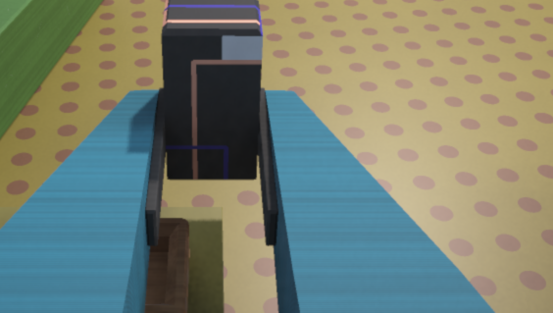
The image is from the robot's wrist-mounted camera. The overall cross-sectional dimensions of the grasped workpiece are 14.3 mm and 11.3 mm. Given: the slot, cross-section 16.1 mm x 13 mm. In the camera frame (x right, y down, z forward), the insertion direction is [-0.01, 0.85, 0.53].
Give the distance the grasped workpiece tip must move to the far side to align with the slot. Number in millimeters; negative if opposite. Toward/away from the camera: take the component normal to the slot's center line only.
-18.5
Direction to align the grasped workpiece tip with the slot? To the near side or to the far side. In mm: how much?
near side, 18.5 mm
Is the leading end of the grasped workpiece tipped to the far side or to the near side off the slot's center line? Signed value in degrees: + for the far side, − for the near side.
0
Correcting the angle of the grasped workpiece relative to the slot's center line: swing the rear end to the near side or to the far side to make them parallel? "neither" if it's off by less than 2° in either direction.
neither
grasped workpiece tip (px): (211, 161)
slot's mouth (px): (111, 261)
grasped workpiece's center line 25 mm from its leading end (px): (212, 28)
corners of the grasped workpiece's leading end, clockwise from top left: (174, 143), (248, 143), (251, 180), (172, 180)
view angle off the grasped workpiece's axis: 51°
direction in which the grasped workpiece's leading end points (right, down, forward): [-0.01, 0.85, 0.53]
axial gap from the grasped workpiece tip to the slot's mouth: 2.7 mm
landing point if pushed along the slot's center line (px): (211, 173)
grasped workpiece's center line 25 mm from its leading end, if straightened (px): (212, 29)
